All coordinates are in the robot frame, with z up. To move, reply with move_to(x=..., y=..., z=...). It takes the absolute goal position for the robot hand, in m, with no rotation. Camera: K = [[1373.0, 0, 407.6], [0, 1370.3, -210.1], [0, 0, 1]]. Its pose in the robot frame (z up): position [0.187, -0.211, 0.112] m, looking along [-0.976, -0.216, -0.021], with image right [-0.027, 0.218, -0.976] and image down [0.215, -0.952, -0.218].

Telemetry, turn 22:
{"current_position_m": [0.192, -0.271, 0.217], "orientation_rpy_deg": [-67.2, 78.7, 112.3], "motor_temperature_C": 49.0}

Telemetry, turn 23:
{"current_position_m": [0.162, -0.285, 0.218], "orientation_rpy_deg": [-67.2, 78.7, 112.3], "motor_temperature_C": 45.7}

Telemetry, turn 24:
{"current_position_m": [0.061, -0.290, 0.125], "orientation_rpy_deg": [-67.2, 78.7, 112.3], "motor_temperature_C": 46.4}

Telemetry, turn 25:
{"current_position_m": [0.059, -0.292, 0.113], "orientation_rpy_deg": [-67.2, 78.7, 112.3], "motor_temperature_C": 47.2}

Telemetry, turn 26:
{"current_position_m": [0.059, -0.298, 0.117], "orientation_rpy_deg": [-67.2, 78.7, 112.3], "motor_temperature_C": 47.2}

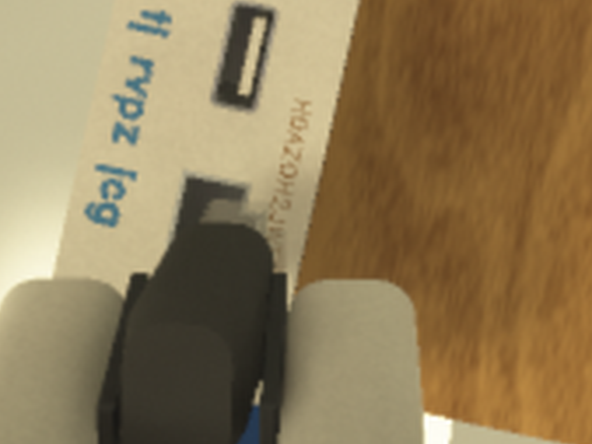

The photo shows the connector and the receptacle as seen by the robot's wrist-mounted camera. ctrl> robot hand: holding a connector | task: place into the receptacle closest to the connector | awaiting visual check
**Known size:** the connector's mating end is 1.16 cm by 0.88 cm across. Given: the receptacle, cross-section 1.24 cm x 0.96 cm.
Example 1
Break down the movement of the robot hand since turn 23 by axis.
[-0.103, -0.013, -0.101]
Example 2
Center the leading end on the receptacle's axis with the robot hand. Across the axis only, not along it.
move_to(x=0.059, y=-0.299, z=0.122)
